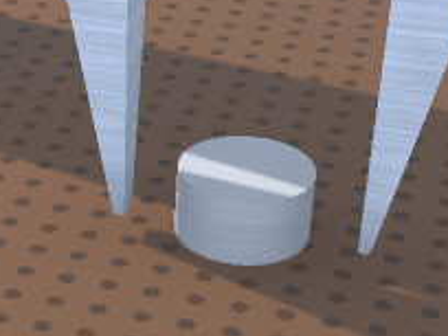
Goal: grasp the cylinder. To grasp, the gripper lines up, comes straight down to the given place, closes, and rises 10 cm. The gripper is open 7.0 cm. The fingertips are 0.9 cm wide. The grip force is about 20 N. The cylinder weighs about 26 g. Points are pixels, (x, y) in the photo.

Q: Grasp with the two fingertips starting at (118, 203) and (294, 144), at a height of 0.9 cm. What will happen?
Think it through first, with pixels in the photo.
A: Way in: clear.
The fingers overlap it by 1.3 cm from their tips.
They only catch its edge, so the first finger pushes it aside.
Answer: A finger catches its edge, and pushes it aside.
